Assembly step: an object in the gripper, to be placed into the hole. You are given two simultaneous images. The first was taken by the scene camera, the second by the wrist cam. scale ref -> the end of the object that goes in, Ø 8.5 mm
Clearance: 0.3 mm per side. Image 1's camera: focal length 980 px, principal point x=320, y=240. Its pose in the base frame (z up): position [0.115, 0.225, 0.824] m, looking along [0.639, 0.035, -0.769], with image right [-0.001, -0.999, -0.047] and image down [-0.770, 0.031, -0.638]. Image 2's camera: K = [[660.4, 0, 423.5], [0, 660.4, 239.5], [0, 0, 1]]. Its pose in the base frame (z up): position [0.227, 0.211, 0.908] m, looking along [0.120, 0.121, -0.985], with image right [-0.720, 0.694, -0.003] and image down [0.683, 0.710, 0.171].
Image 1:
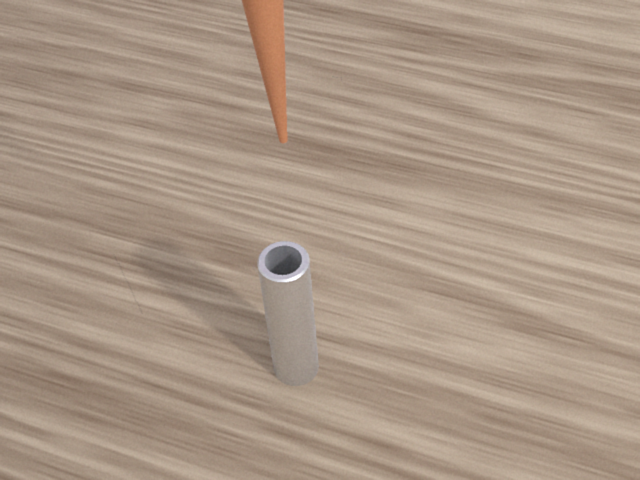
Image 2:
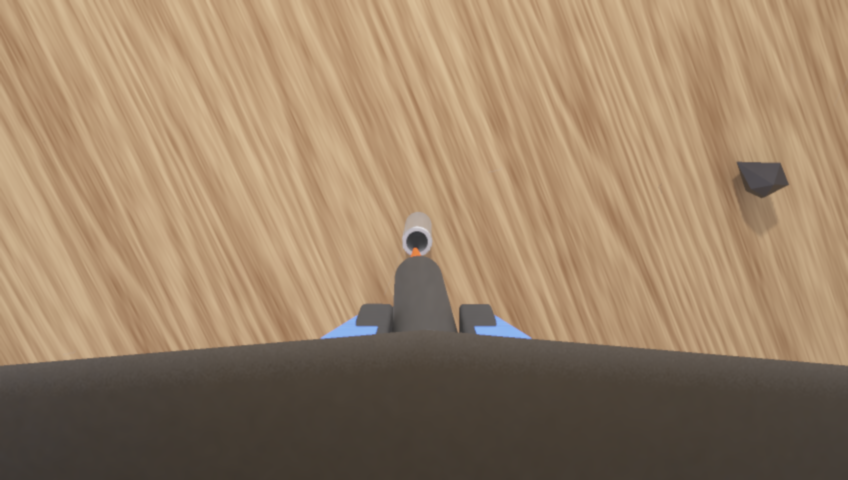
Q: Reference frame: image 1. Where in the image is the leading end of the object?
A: x=283, y=140

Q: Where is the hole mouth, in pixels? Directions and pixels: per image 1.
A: x=283, y=260

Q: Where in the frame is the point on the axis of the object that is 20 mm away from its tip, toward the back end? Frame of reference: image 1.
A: x=272, y=66

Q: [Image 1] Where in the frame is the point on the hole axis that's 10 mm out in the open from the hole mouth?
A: x=280, y=233

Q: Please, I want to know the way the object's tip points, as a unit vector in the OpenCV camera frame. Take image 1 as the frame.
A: [0.07, 0.62, 0.78]

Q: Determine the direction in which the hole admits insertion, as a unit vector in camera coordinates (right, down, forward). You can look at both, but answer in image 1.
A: [0.05, 0.64, 0.77]

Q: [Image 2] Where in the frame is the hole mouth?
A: x=417, y=241

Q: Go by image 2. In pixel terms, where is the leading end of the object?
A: x=415, y=250

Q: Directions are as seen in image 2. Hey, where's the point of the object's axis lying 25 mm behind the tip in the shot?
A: x=416, y=265

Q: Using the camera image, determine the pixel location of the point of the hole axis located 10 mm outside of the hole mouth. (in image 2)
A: x=416, y=246

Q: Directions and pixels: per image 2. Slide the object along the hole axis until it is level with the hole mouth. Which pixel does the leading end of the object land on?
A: x=417, y=230

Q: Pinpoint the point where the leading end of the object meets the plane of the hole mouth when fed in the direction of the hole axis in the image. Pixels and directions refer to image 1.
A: x=297, y=270

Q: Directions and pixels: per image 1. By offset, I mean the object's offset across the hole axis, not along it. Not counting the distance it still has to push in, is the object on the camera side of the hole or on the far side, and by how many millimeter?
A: On the camera side, 4 mm.

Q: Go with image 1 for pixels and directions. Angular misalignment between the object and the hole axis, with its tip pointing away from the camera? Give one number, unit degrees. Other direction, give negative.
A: 1

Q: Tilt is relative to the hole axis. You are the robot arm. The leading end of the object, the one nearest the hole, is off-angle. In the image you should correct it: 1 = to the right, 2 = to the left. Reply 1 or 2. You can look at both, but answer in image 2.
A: 1
